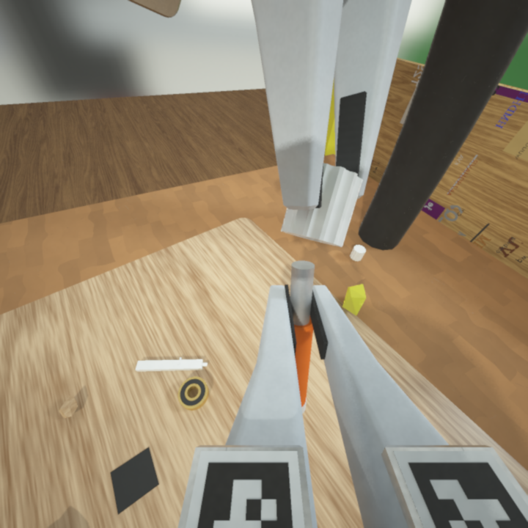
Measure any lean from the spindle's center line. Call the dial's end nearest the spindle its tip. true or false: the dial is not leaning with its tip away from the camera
true
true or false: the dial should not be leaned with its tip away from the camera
false
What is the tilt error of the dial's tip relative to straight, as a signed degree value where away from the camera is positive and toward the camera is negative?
-18°
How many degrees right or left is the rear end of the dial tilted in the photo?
11° right.
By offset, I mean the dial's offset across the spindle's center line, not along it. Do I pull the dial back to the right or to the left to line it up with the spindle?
left
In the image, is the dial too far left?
No
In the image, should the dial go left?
Yes
